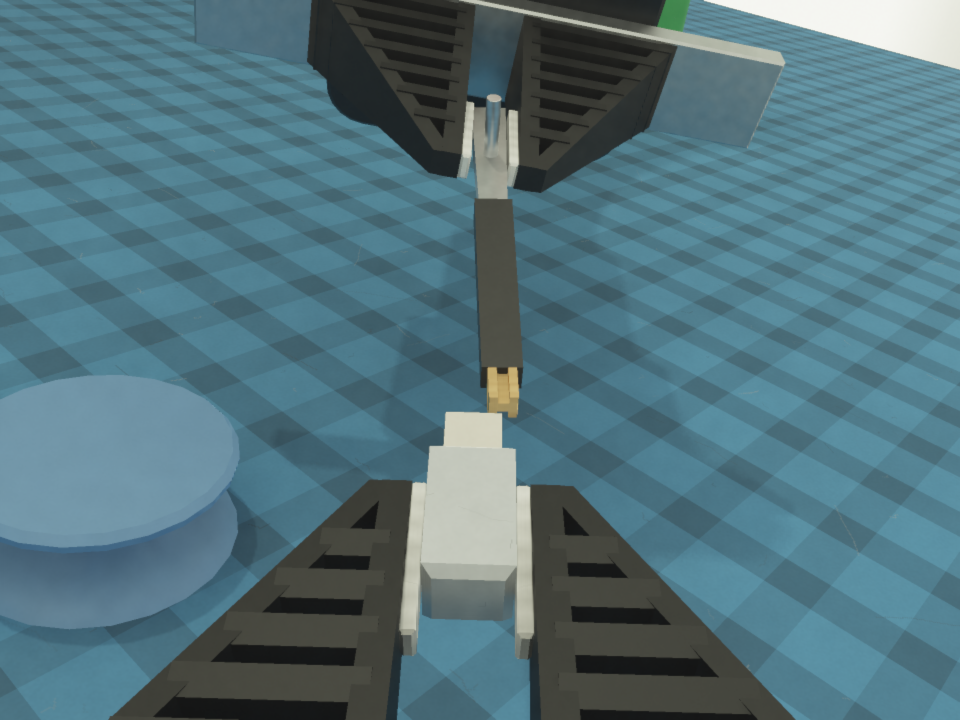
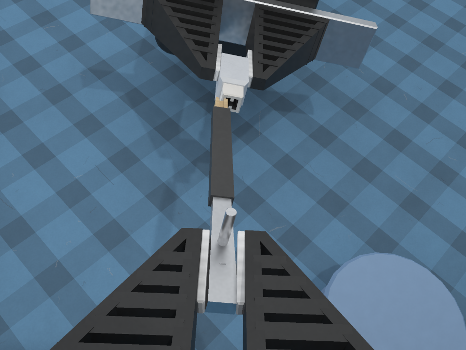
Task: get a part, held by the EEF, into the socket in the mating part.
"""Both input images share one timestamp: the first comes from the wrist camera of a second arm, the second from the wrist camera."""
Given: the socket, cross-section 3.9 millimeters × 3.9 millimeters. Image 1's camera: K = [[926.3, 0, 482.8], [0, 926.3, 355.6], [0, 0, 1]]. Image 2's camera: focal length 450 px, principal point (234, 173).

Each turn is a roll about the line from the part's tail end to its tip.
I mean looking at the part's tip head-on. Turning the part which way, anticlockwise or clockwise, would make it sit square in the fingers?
Clockwise
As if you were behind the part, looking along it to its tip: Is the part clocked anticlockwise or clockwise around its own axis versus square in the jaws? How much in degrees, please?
9 degrees clockwise
